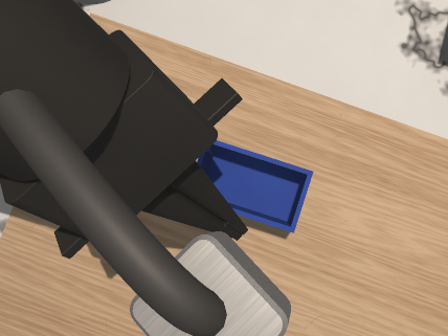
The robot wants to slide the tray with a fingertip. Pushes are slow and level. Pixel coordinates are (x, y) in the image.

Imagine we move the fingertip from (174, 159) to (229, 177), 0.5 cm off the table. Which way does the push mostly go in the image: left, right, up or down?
right

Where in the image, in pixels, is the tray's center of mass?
(251, 184)

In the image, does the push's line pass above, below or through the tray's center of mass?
Through it

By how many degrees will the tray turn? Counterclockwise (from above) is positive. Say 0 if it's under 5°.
0
